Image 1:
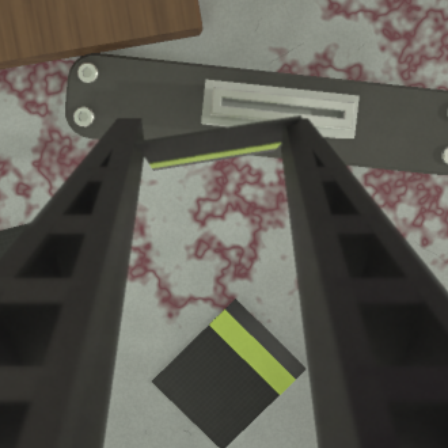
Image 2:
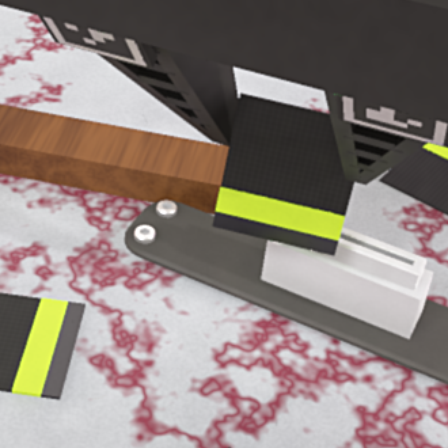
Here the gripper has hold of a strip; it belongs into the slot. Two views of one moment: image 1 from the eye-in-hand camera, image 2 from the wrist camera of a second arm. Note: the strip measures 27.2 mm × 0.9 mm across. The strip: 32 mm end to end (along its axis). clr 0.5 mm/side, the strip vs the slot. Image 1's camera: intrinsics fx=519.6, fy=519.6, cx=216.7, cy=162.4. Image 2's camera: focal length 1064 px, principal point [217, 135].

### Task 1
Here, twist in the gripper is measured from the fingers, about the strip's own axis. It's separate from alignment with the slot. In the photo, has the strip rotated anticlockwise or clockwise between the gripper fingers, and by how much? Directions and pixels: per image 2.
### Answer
It has rotated 9.6° anticlockwise between the fingers.
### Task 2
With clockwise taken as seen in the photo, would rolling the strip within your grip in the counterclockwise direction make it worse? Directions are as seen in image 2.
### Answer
Yes
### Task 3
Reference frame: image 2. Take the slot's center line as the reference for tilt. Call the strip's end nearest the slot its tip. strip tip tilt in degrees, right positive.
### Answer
-2.8
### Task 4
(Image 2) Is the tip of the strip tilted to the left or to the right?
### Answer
The tip is tilted to the left.
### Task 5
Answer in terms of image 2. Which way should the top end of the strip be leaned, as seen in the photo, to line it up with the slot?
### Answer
Left
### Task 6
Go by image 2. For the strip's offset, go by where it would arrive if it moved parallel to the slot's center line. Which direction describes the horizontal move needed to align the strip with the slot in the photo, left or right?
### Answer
Right
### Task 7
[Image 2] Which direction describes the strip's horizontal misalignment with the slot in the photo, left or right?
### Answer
Left
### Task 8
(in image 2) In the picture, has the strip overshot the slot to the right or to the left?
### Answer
It has overshot to the left.
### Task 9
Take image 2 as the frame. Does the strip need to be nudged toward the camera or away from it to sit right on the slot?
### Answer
Away from it
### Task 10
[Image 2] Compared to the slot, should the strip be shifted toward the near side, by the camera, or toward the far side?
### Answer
Toward the far side, 9.1 mm.
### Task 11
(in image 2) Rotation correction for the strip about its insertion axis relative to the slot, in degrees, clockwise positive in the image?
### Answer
+15.3
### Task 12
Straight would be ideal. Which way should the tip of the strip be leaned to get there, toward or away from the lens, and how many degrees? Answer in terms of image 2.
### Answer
Away from the lens, 10.5°
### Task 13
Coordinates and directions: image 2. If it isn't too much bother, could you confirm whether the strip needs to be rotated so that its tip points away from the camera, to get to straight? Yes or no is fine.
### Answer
Yes
